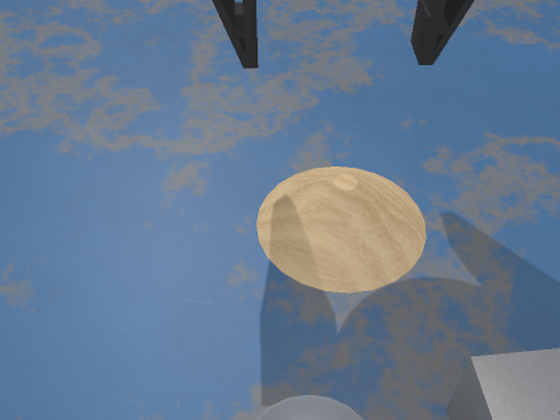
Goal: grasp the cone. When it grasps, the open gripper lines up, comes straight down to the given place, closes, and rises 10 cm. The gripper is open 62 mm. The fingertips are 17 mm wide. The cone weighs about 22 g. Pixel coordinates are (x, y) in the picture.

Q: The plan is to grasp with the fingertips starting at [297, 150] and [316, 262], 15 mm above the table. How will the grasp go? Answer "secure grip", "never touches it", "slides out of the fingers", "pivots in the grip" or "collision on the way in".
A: slides out of the fingers
